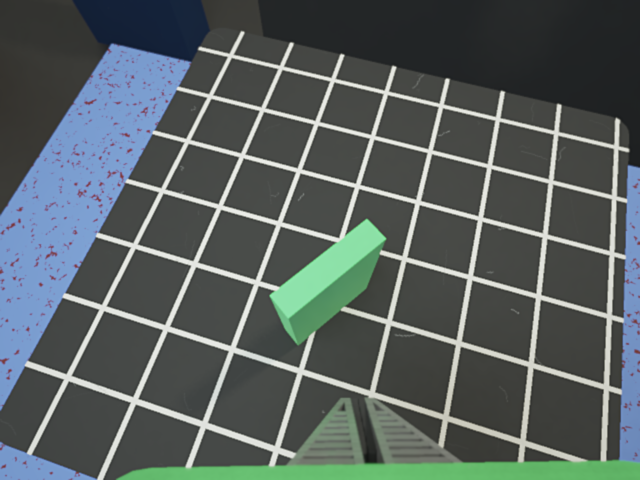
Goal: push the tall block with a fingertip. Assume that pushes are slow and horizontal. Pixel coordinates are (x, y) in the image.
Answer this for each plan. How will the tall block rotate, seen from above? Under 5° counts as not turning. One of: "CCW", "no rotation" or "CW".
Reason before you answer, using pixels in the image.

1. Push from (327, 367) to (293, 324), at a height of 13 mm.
Center of mass: (327, 291)
Looking along the push, its line passes 25 mm left of the center of mass.
Pushing on the left turns it clockwise.
Answer: CW
